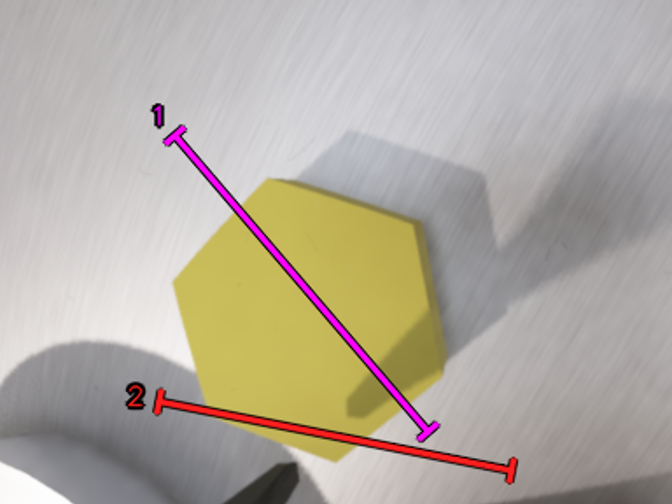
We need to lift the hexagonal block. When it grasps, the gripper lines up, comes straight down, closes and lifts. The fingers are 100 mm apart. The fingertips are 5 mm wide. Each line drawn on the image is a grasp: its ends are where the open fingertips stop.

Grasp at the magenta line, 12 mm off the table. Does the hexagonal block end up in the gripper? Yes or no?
Yes
